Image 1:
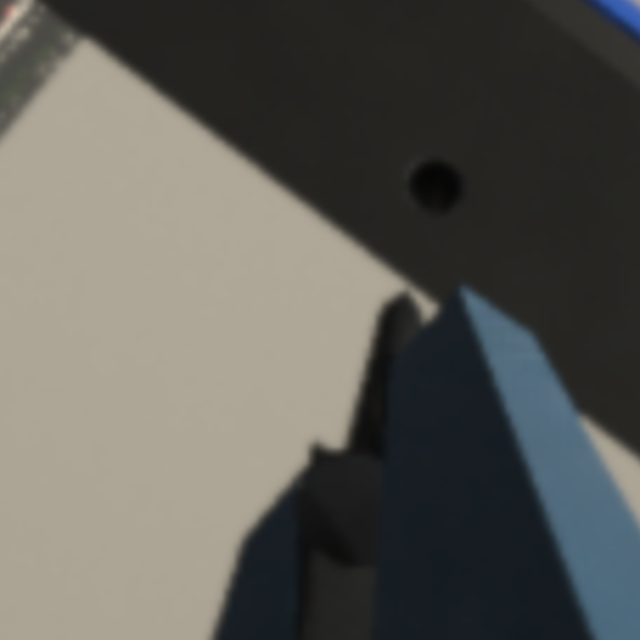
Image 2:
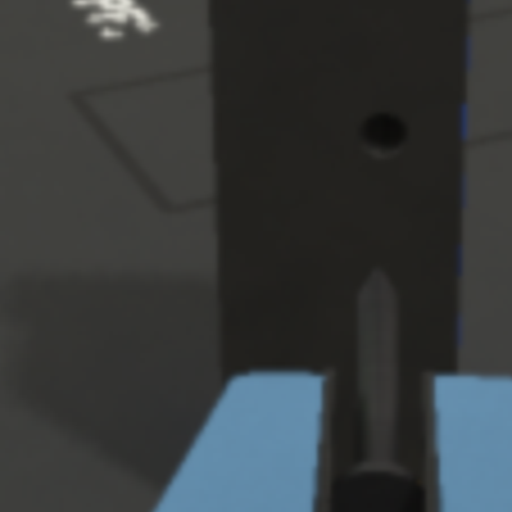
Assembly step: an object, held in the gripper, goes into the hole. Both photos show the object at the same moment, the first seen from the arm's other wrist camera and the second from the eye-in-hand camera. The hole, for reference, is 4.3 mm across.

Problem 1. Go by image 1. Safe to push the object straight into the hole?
Yes. It's lined up and straight, so guide it straight in.
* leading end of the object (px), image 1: (406, 292)
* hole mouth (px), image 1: (433, 186)
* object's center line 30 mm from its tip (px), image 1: (361, 487)
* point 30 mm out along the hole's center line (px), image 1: (401, 324)
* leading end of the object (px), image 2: (377, 268)
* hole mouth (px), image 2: (383, 134)
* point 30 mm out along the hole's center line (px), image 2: (382, 294)
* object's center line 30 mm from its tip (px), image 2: (377, 484)
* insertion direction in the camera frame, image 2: [0.02, -0.42, 0.91]
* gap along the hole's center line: 25 mm
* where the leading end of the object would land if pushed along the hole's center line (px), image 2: (379, 137)
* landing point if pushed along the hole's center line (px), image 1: (433, 180)
